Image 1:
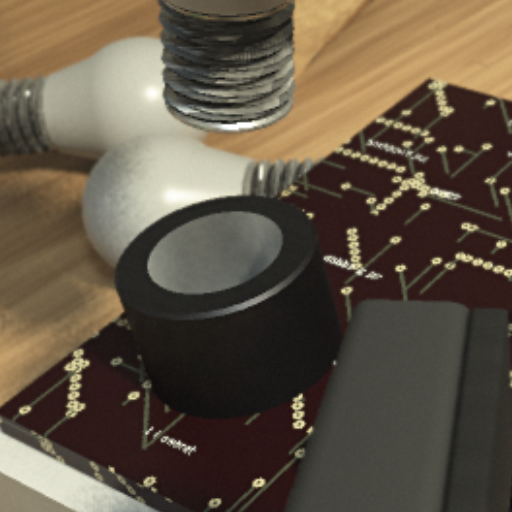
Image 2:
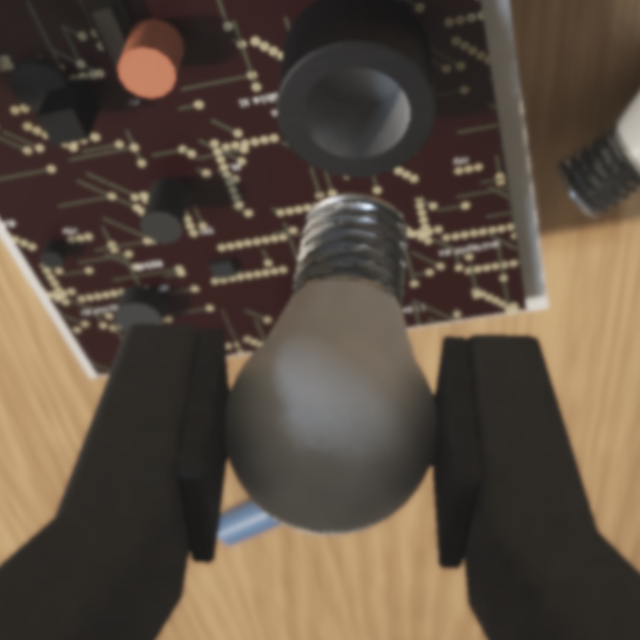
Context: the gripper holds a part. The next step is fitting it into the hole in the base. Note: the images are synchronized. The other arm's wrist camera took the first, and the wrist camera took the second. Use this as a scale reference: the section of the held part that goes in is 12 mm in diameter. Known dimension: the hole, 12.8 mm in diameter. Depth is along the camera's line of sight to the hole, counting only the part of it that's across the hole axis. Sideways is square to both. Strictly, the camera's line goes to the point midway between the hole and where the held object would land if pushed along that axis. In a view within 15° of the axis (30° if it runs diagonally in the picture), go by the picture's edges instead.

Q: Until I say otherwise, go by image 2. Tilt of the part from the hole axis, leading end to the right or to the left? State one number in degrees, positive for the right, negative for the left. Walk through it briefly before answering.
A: Leading end at (356, 225)
30 mm back along its center line: (325, 472)
If it were straight, that would be at (355, 441)
The difference has a component of 30.7 px to the left
At about 10.95 px/mm, that's 30.7 / 10.95 = 2.8 mm
Its tail end leans asin(2.8 / 30) = 5° that way, so its leading end points to the right
So: 5
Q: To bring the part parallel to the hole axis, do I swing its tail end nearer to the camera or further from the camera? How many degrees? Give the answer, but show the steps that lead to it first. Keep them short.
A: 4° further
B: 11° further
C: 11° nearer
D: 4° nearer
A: If it were straight, the part would be seen about 40° from end-on
It's seen about 51° from end-on
Its tail end leans 51 - 40 = 11° further from the camera, so its leading end points nearer to the camera
So: C
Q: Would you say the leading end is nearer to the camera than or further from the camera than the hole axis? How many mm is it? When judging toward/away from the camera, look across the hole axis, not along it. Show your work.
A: Image 2: leading end at (356, 225), hole at (356, 114)
Image 1: leading end at (230, 103), hole at (215, 251)
Let g be the gap along the axis, d the offset away from image 2's camera, and s the offset to the right in image 2
s ≈ 0.2 mm
In image 2 it looks 12.4 mm out along the axis: 0.55 g + 0.84 d = 12.4
In image 1 it looks 12.8 mm out along the axis: 0.82 g + 0.21 d + 0.53 s = 12.8
Solving: g = 14.1 mm, d = 5.6 mm
So: further, 5.6 mm
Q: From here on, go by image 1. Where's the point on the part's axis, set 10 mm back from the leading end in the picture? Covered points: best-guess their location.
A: (227, 5)
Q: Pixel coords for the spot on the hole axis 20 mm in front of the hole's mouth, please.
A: (160, 73)
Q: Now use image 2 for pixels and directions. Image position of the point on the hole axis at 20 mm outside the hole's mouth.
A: (355, 221)
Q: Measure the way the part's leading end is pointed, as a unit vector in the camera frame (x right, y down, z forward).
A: [0.10, -0.79, 0.60]
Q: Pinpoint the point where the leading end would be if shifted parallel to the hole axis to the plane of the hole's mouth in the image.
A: (357, 153)
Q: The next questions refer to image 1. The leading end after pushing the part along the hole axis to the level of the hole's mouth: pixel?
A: (263, 223)
